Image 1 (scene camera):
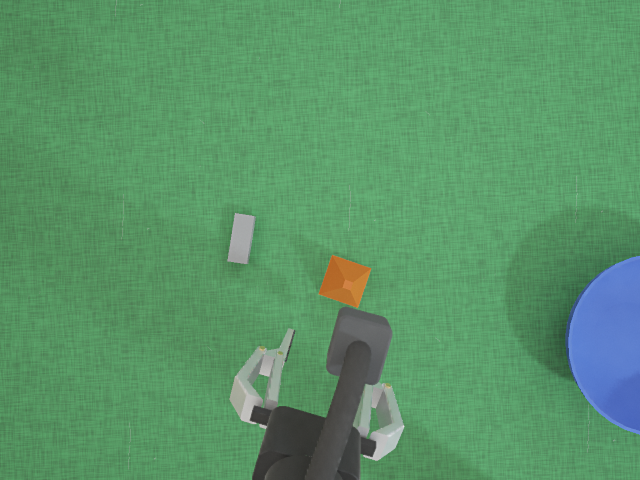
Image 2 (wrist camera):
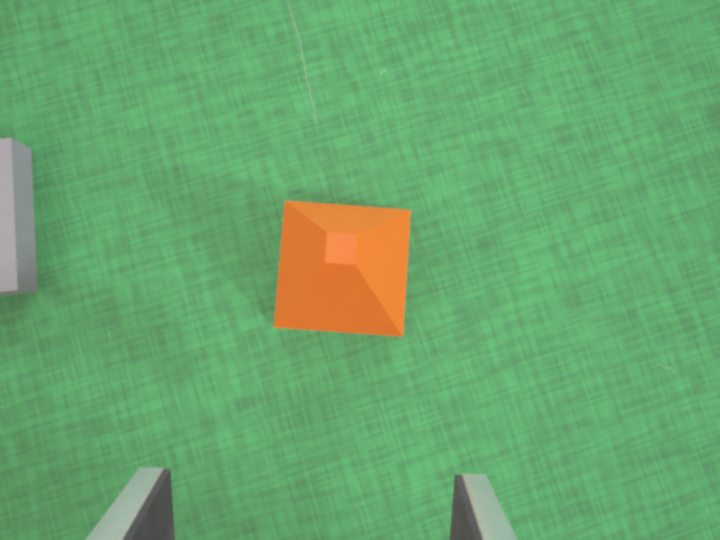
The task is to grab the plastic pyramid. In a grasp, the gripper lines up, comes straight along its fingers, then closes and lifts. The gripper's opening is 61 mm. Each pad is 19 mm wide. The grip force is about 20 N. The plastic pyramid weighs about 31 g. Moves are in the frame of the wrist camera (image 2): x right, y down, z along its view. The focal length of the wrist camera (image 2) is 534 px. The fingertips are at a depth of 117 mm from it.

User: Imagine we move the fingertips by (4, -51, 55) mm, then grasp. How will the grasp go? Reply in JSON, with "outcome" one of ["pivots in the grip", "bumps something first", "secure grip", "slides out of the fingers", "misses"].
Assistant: {"outcome": "secure grip"}

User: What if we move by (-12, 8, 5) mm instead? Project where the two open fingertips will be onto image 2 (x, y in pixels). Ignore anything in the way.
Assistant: (129, 530) and (396, 534)
